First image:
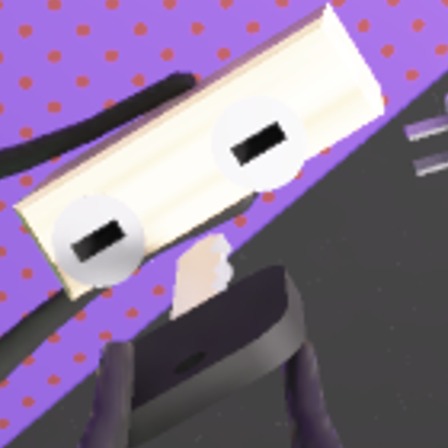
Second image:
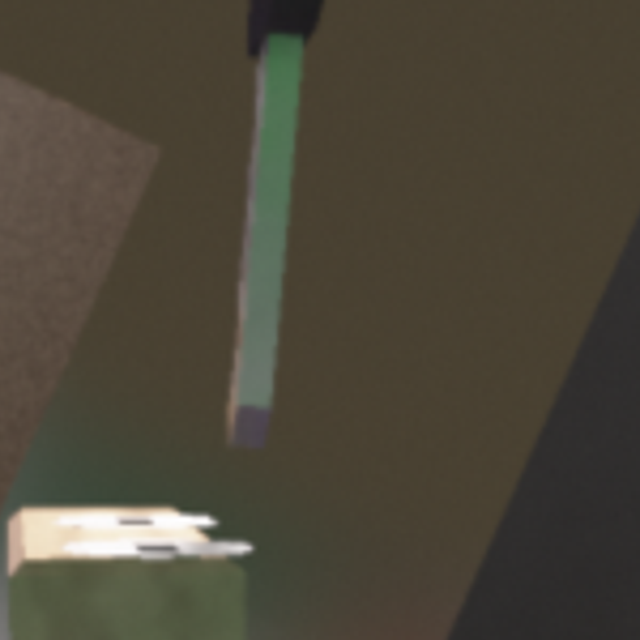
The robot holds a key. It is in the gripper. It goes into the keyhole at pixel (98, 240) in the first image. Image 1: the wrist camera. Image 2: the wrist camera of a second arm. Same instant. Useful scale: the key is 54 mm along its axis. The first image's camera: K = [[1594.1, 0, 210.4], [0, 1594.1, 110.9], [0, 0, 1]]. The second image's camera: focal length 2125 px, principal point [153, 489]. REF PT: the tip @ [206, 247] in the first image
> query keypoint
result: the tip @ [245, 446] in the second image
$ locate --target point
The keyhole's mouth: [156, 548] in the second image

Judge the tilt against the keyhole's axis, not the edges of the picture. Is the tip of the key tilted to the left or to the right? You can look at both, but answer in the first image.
The tip is tilted to the left.
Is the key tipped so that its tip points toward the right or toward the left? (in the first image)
Its tip points toward the left.
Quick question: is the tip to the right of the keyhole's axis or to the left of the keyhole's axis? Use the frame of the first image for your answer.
right
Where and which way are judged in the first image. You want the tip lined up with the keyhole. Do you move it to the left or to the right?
left
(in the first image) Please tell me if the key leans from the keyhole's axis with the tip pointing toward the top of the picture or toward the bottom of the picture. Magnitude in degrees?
up, 4°
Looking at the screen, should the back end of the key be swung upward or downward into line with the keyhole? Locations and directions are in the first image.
upward
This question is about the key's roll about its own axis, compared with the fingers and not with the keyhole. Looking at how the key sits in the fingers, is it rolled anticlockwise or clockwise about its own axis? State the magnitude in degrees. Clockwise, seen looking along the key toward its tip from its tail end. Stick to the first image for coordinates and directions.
anticlockwise, 30°
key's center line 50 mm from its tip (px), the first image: [198, 381]
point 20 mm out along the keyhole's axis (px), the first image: [73, 273]
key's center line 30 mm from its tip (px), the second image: [281, 46]
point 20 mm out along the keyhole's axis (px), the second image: [156, 255]
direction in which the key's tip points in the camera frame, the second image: [-0.09, 1.00, 0.02]
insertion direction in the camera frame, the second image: [0.00, 1.00, 0.06]
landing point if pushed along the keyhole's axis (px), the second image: [245, 532]
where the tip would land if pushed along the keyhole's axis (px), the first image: [211, 237]
